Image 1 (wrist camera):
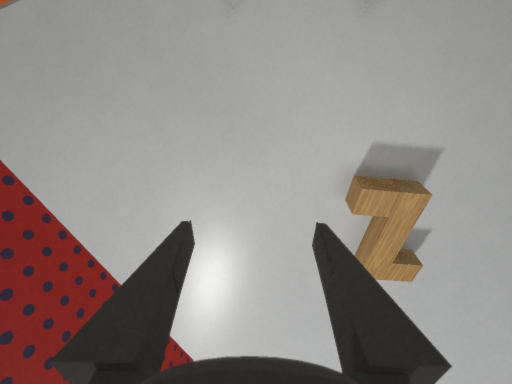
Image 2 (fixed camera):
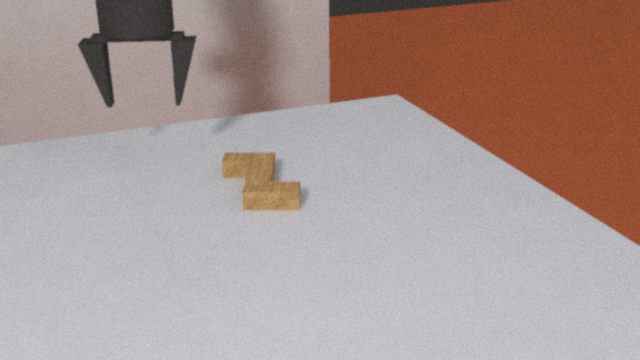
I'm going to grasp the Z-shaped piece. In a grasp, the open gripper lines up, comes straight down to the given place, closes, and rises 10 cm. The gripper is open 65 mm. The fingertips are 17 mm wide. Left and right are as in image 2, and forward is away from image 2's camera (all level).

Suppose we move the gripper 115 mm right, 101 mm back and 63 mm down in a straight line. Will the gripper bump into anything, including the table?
Yes
